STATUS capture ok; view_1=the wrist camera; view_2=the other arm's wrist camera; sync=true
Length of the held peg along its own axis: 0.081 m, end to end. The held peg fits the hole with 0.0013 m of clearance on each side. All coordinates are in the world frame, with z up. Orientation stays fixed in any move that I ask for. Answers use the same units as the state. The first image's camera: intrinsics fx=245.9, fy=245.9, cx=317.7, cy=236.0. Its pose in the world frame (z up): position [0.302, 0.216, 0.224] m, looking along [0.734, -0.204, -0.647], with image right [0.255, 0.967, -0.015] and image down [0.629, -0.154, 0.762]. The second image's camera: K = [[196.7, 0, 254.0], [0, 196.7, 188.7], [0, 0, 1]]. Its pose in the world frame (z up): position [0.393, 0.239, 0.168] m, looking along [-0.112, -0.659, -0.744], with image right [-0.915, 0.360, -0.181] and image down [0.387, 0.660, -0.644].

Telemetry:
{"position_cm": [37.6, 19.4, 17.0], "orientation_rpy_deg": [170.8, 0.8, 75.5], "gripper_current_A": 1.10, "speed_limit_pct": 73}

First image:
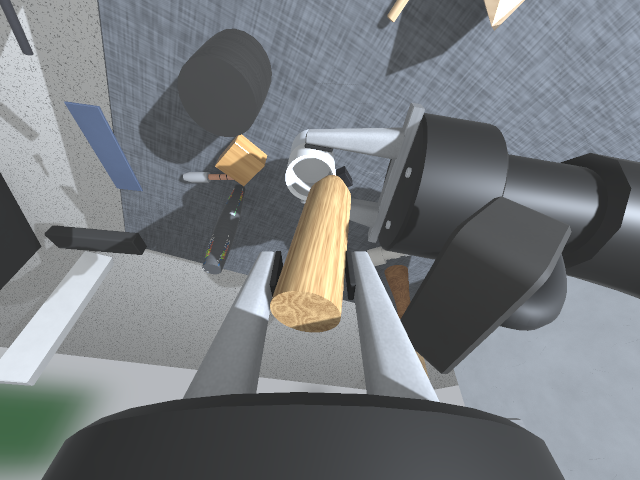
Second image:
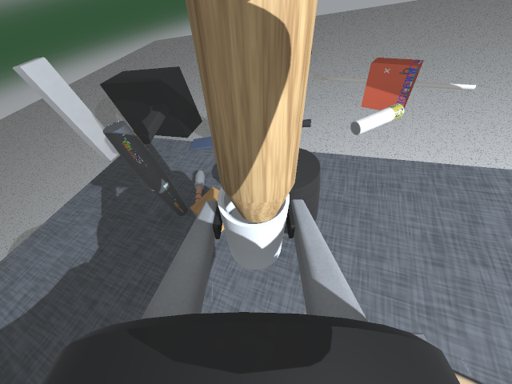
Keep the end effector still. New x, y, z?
[37.6, 19.4, 17.0]

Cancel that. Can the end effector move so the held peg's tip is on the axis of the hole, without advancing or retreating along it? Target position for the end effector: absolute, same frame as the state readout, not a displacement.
[37.3, 18.2, 17.0]
